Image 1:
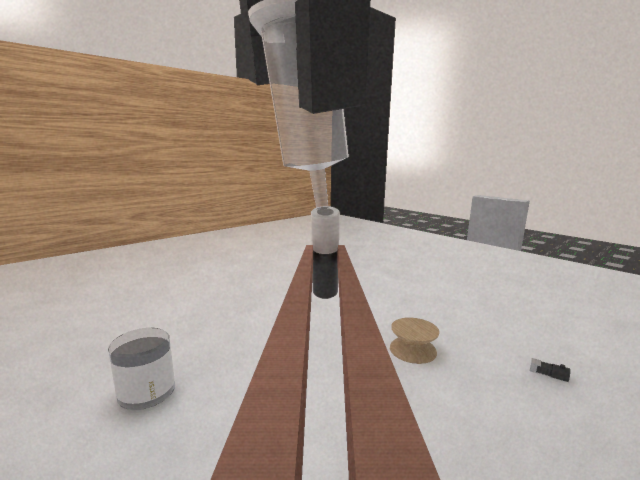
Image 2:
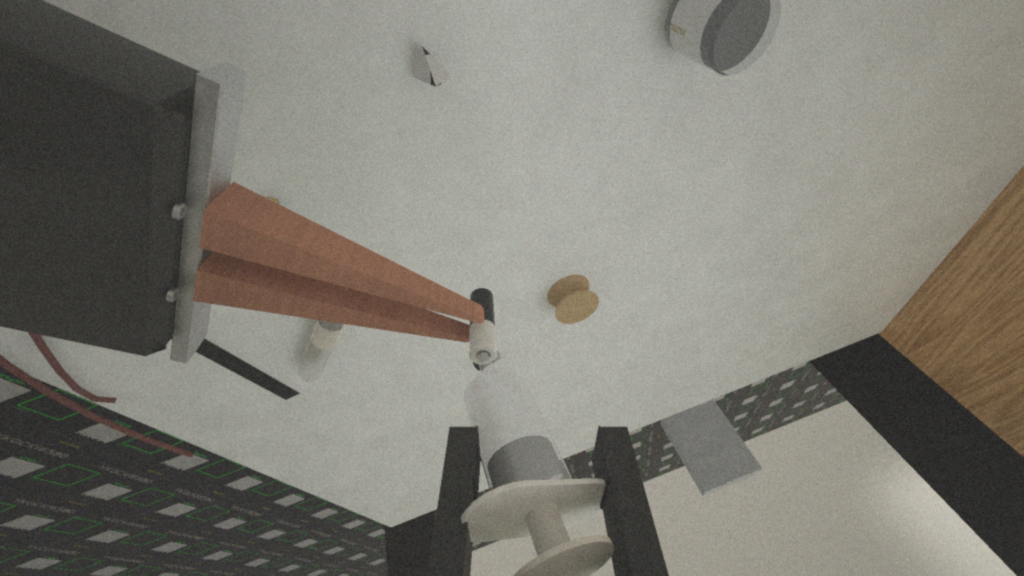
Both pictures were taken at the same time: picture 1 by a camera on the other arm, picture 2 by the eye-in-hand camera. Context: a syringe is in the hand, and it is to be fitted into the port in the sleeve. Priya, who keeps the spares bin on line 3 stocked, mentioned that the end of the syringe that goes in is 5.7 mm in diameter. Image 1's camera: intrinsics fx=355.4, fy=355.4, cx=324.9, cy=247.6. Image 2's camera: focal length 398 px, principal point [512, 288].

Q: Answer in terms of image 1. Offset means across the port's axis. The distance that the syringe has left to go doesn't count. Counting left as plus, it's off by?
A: 1.1 mm
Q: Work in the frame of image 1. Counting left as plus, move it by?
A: -1.1 mm
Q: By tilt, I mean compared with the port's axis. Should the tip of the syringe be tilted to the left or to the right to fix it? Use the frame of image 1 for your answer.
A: The tip should be tilted to the left.
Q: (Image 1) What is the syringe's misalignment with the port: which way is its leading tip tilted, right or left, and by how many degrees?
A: Right, 7.5 degrees
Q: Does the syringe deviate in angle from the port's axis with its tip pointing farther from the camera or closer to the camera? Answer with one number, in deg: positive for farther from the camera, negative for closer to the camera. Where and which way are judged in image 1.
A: -12.2
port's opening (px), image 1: [325, 211]
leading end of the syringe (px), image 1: [322, 208]
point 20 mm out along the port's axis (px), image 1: [325, 159]
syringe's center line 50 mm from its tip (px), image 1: [302, 60]
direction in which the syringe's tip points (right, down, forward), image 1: [0.13, 0.94, 0.32]
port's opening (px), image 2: [482, 355]
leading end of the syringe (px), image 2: [482, 356]
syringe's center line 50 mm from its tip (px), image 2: [526, 473]
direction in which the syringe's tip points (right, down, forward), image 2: [-0.32, -0.57, 0.76]
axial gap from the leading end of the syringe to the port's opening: 1.8 mm
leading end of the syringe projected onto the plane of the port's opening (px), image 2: [482, 353]
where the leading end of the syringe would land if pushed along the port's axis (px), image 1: [322, 212]
